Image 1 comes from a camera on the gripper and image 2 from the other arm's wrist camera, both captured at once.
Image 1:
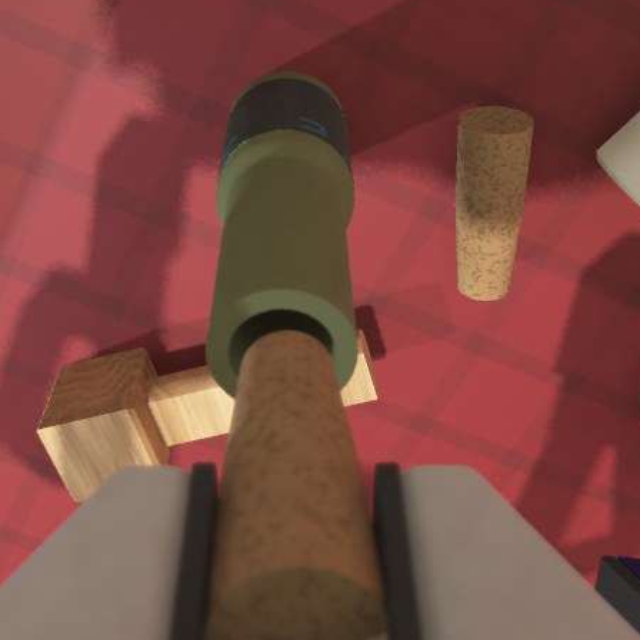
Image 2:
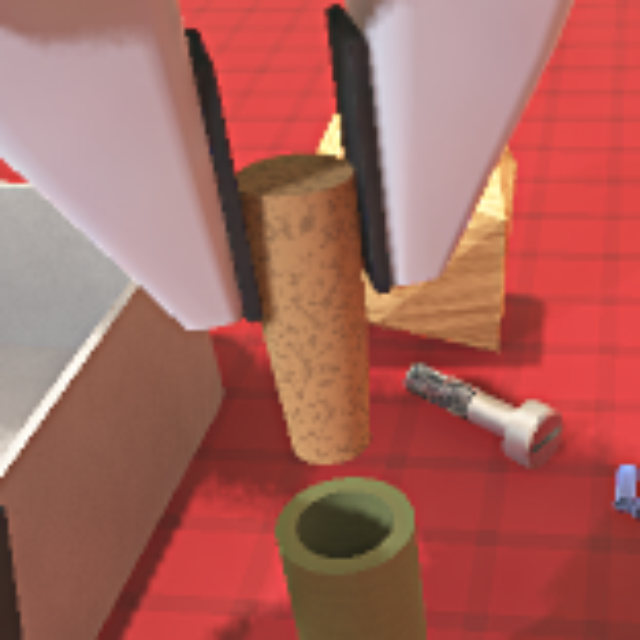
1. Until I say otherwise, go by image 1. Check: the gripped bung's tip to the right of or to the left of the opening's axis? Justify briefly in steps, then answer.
Tip at (287, 371), opening at (281, 353)
Gap along the axis ≈ 10.0 mm
Pushed straight in, it lands at (287, 318)
Its miss has a component of 5.2 px to the right
Scale that way ≈ 8.29 px/mm
Offset = 5.2 / 8.29 = 0.6 mm
Final answer: Right
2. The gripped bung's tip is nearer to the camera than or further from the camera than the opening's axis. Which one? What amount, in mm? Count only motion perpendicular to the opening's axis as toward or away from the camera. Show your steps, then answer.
Image 1: tip at (287, 371), opening at (281, 353)
Image 2: tip at (331, 442), opening at (345, 523)
Let g be the gap along the axis, d the offset away from image 1's camera, and s the offset to the right in image 1
s ≈ 0.6 mm
In image 1 it looks 1.9 mm out along the axis: 0.6 g + 0.8 d = 1.9
In image 2 it looks 10.8 mm out along the axis: 0.73 g - 0.68 d + 0.08 s = 10.8
Solving: g = 10.0 mm, d = -5.1 mm
Final answer: Nearer, 5.1 mm
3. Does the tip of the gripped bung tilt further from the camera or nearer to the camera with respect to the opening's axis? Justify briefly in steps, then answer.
If it were straight, the gripped bung would be seen about 38° from end-on
It's seen about 32° from end-on
Its tail end leans 38 - 32 = 6° nearer to the camera, so its tip points further from the camera
Final answer: Further
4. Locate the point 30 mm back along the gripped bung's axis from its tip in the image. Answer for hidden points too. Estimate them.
(295, 576)
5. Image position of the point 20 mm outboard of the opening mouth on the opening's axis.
(279, 472)
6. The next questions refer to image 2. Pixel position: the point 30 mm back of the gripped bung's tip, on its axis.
(301, 226)
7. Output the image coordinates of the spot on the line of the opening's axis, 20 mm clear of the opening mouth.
(325, 405)
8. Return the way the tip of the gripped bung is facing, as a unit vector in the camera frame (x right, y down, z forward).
[0.06, 0.81, 0.58]
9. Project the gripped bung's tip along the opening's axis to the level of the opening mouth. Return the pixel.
(341, 498)
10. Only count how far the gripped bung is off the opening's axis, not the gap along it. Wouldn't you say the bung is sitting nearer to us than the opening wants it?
No
